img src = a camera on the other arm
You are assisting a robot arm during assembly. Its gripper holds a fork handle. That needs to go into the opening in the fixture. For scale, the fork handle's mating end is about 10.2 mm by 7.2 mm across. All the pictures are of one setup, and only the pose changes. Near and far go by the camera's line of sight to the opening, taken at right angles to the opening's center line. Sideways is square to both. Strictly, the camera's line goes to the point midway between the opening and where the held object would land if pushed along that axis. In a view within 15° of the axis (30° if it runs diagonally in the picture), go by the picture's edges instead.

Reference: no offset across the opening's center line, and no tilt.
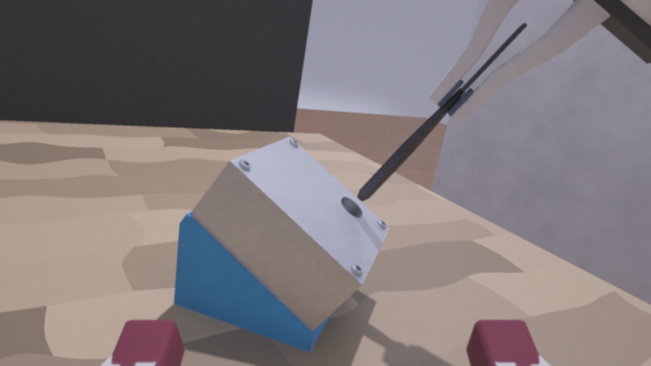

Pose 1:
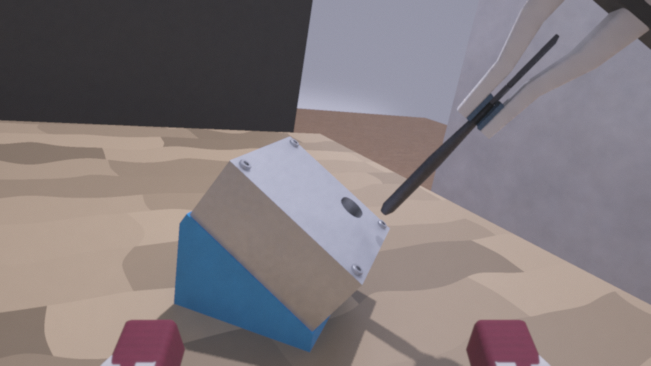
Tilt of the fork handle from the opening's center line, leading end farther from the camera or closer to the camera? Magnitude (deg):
0°

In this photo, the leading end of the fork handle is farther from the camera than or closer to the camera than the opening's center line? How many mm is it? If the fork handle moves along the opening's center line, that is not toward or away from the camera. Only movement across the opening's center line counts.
2 mm closer

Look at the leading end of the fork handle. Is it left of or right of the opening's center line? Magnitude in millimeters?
14 mm right
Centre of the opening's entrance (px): (351, 207)
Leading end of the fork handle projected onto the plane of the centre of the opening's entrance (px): (369, 226)

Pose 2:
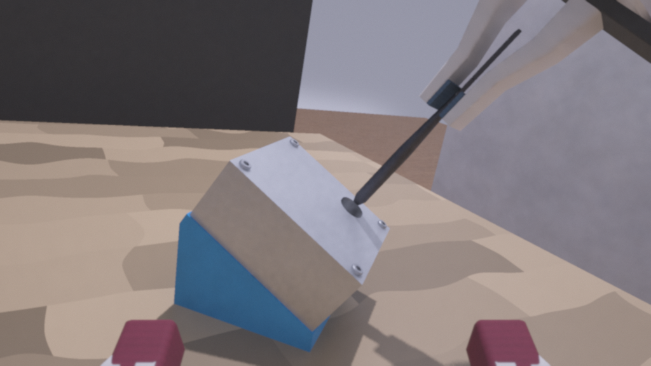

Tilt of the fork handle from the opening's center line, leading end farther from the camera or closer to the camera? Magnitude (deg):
0°

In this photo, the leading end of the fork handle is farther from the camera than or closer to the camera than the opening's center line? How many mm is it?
0 mm

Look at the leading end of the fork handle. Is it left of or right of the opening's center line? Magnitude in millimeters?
0 mm
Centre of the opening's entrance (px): (351, 207)
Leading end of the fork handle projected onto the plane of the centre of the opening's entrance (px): (351, 207)

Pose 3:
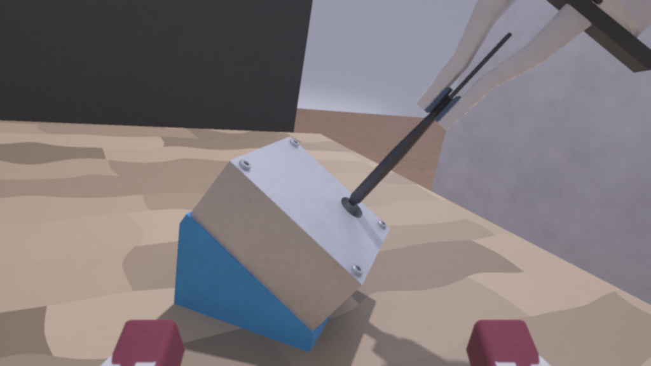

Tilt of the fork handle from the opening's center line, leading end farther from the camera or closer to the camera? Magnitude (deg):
0°

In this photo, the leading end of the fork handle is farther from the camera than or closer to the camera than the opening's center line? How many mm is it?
2 mm farther

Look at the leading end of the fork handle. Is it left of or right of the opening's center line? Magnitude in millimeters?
2 mm left
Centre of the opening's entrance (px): (351, 207)
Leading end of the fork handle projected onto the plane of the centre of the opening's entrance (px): (350, 204)

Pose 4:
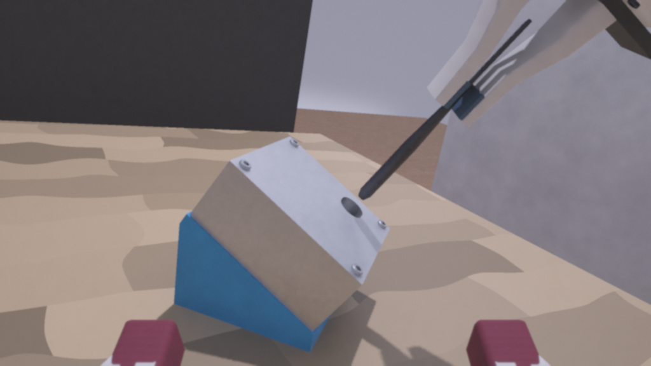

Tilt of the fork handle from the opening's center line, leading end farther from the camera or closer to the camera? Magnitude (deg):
0°

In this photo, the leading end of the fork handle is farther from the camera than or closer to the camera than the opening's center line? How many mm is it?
3 mm closer

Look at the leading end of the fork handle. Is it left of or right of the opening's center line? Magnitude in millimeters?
0 mm
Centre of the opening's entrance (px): (351, 207)
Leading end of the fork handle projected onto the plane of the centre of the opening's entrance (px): (350, 208)

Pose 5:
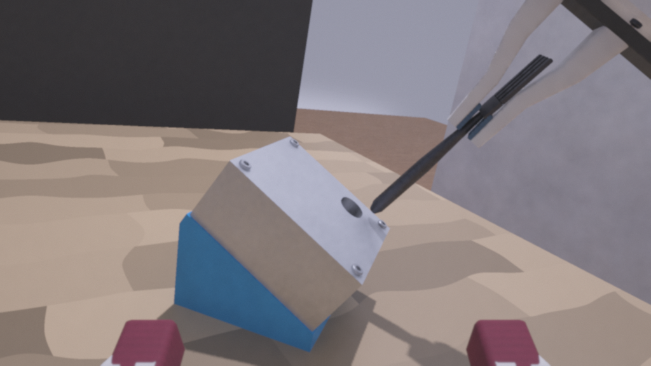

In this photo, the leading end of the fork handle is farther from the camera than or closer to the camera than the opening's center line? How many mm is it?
7 mm farther

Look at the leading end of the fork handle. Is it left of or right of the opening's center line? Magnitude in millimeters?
10 mm right
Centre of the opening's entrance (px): (351, 207)
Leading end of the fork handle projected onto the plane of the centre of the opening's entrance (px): (367, 215)

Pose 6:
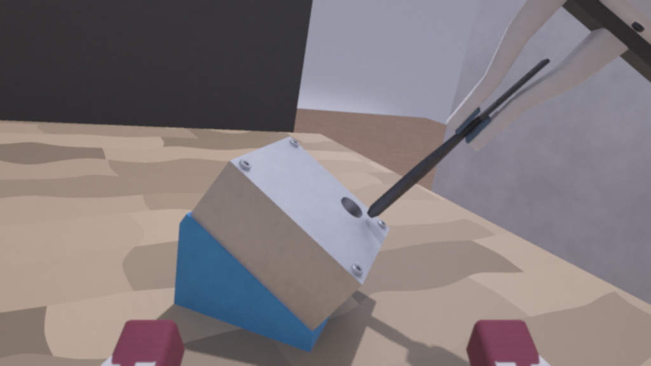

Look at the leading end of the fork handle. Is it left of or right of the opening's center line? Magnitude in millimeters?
10 mm right
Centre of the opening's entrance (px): (351, 207)
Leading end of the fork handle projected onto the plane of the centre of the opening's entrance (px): (366, 218)

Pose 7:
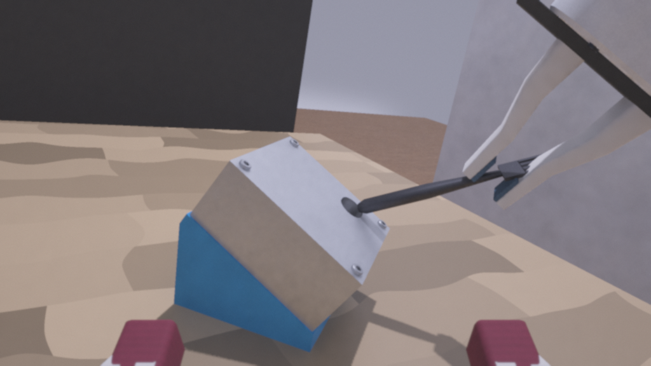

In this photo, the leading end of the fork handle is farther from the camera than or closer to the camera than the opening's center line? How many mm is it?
3 mm farther

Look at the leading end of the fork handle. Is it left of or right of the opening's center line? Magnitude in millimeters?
3 mm right
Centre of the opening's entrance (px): (351, 207)
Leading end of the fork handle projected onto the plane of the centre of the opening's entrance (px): (357, 209)
